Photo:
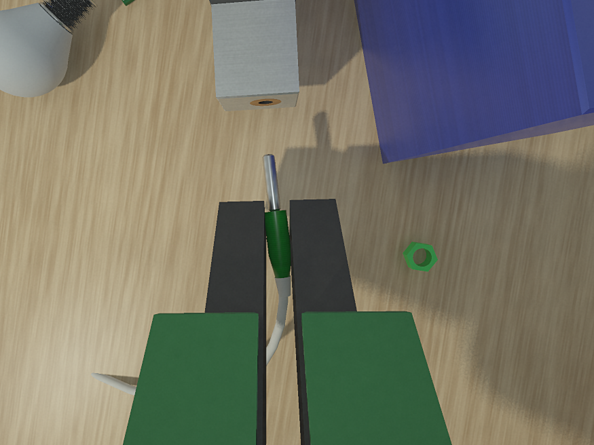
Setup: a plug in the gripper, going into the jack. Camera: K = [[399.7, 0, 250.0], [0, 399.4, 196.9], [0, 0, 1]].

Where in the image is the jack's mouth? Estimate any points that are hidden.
[265, 102]
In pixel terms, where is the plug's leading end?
[268, 154]
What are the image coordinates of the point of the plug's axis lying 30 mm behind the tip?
[279, 248]
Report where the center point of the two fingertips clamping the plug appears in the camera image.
[277, 219]
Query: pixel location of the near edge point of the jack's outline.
[265, 100]
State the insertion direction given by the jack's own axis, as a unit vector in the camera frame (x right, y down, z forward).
[-0.05, -1.00, -0.01]
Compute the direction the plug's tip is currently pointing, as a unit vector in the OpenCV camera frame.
[-0.12, -0.99, 0.03]
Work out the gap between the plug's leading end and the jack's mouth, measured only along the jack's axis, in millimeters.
16.4 mm
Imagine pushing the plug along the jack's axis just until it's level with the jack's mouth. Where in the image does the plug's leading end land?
[265, 102]
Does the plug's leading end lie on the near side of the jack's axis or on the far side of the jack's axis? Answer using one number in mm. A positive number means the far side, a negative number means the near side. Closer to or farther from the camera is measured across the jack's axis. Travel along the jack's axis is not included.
0.7
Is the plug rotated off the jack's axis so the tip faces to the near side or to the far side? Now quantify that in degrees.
Far side, 2°
